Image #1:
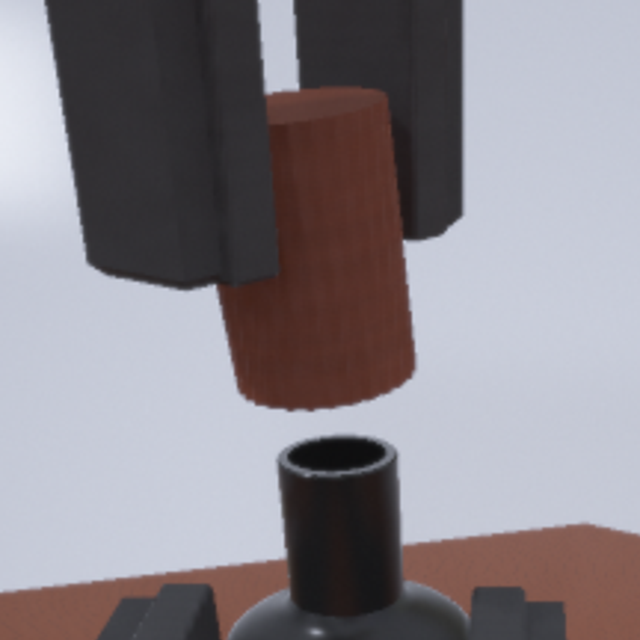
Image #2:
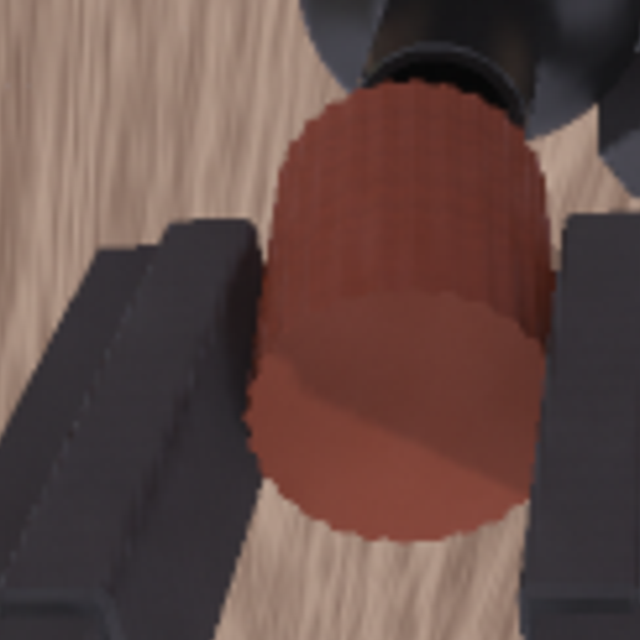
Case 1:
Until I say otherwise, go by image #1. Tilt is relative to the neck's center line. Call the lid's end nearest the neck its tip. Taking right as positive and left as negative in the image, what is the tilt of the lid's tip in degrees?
5°
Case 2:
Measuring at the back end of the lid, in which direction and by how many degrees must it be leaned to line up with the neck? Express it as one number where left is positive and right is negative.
-5°
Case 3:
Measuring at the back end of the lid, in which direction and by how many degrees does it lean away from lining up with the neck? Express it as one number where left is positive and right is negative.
+5°
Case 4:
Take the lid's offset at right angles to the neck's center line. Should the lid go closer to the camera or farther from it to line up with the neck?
Closer
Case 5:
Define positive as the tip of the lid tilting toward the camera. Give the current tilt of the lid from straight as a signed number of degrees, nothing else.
-5
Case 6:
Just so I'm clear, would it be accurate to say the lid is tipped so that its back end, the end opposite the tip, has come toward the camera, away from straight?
Yes
